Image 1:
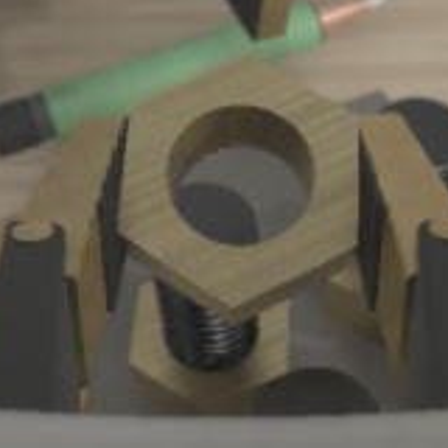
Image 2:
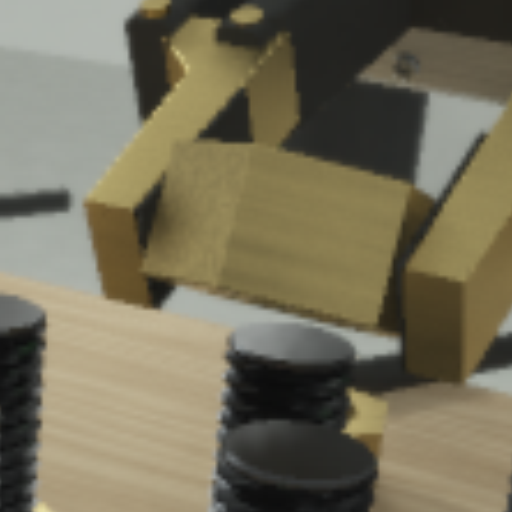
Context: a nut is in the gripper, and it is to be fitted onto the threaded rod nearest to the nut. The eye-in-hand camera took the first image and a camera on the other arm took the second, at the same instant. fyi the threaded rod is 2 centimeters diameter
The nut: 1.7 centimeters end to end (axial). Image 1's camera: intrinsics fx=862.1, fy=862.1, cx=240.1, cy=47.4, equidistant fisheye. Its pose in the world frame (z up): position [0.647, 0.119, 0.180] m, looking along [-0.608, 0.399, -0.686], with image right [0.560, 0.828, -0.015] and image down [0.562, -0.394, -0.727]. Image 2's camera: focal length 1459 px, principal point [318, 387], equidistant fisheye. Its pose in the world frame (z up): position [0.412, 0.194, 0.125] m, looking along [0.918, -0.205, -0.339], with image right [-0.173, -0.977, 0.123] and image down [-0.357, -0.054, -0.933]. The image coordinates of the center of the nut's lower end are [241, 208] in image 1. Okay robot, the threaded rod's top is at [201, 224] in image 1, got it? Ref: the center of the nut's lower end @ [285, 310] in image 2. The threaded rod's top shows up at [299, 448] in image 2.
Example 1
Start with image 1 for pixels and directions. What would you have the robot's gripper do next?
Tilt the nut's upper end 20° away from the camera, pivoting on its bottom. Move the nut 7 mm left and 7 mm away from the camera. Then slide it straight on.
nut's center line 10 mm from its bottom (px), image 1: [240, 188]
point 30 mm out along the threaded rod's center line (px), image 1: [191, 106]
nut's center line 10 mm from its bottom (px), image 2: [305, 232]
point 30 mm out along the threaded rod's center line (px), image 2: [330, 207]
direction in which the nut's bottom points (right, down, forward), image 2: [-0.24, 0.97, 0.02]
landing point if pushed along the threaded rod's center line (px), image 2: [272, 417]
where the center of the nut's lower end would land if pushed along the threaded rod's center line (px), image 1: [242, 258]
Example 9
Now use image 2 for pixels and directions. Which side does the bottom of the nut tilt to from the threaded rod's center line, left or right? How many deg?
left, 7°
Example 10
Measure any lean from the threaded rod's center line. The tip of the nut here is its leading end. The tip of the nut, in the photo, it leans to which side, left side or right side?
left
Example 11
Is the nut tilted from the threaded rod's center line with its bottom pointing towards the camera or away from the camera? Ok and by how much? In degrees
towards, 19°
